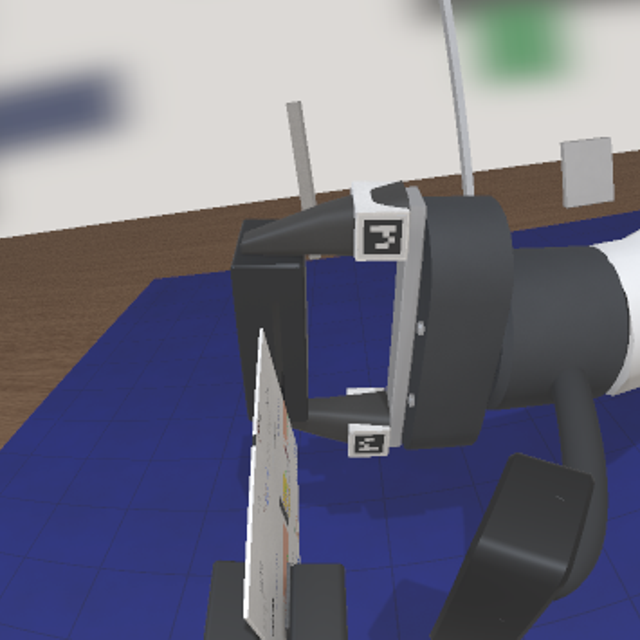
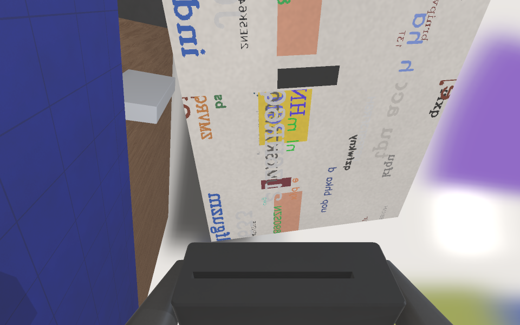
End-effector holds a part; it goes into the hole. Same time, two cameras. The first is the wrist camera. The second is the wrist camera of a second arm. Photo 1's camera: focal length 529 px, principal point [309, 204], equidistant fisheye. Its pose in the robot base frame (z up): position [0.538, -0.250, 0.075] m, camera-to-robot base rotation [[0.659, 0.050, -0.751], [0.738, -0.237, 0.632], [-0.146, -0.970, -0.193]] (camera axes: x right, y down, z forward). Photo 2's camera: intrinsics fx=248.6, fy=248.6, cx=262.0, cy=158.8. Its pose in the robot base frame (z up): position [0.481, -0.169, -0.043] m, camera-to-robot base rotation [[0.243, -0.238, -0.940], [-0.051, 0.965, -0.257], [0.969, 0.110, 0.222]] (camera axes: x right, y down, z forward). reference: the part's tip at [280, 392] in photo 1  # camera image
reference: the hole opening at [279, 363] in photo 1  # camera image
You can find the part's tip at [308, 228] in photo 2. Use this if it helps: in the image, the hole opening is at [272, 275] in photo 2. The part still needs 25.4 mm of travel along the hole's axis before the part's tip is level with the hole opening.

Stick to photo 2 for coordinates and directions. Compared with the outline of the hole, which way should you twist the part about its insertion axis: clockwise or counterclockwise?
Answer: Twist it clockwise.
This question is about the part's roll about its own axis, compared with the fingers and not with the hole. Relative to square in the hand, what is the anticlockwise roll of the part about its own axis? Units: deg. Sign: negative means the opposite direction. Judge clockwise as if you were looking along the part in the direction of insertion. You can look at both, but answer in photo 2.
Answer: 9.7
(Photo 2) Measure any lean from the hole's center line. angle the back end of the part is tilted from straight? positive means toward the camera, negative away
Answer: +2.0°
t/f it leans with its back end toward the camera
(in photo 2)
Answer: true
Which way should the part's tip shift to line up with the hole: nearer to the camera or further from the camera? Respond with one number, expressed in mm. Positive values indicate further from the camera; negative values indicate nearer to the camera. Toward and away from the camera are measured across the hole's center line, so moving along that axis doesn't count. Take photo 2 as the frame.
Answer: 0
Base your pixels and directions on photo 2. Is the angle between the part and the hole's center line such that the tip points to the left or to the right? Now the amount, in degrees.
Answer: Right, 0.5°
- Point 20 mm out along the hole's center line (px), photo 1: [276, 401]
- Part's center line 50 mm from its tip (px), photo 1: [278, 526]
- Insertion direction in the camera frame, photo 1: [0.00, -0.40, 0.92]
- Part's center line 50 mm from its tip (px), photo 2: [335, 30]
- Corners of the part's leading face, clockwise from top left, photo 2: [216, 238], [391, 215], [393, 218], [216, 241]
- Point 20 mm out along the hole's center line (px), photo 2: [274, 235]
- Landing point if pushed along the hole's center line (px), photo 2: [300, 280]
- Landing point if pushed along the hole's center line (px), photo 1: [283, 343]
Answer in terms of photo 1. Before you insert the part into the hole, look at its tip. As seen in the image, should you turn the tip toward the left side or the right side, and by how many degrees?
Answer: The right side, 2.0 degrees
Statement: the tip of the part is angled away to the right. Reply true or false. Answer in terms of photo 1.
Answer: false
